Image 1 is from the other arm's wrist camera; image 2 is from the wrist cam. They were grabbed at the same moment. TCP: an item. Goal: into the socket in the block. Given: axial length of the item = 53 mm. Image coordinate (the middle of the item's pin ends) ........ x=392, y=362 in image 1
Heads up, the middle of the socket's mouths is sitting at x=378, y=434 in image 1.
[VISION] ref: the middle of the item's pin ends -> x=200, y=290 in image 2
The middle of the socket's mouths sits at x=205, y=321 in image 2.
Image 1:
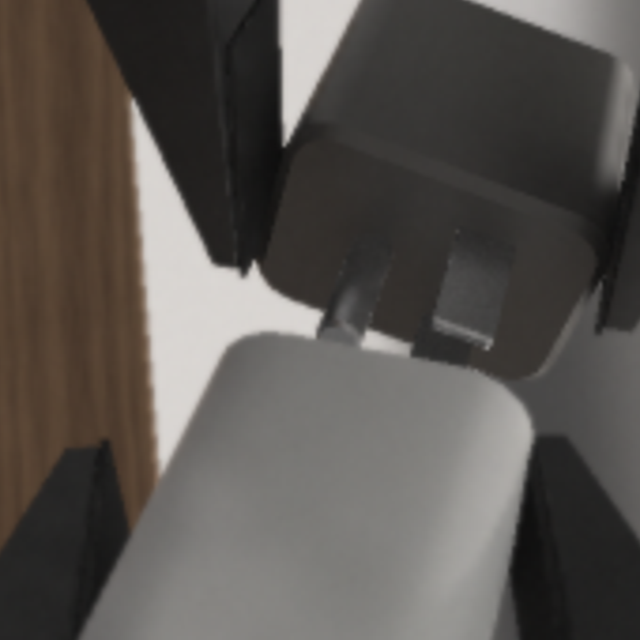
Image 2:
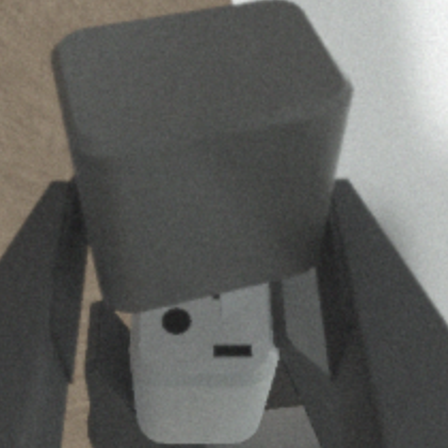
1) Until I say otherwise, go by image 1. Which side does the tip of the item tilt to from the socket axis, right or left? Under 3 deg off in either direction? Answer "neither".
neither
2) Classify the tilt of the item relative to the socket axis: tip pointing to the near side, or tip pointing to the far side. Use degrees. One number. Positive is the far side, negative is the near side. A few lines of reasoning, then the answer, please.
Tip at x=392, y=362
50 mm back along its center line: x=474, y=110
If it were straight, that would be at x=491, y=93
The difference has a component of 21.0 px to the far side
At about 6.96 px/mm, that's 21.0 / 6.96 = 3.0 mm
Its back end leans asin(3.0 / 50) = 3° that way, so its tip points to the near side
So: -3
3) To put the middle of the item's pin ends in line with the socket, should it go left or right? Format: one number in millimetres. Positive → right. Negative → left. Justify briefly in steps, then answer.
Tip at x=392, y=362, socket at x=378, y=434
Gap along the axis ≈ 10.7 mm
Pushed straight in, it lands at x=364, y=438
Its miss has a component of 12.4 px left
Scale that way ≈ 10.55 px/mm
Offset = 12.4 / 10.55 = 1.2 mm
So: +1.2
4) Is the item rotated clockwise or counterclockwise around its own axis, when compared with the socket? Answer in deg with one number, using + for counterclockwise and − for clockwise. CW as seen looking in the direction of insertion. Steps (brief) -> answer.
Across its tip, its midline runs from x=315, y=333 to x=468, y=390
Matched to the socket, that would run from x=313, y=348 to x=472, y=375
So it's rolled about 15° counterclockwise
So: +15
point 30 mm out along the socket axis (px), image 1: x=448, y=239
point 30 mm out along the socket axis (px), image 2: x=213, y=236
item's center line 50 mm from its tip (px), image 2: x=198, y=82
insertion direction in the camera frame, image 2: [-0.04, 0.59, 0.81]
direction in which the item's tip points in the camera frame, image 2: [0.00, 0.63, 0.77]
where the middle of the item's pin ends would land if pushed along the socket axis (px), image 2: x=198, y=317
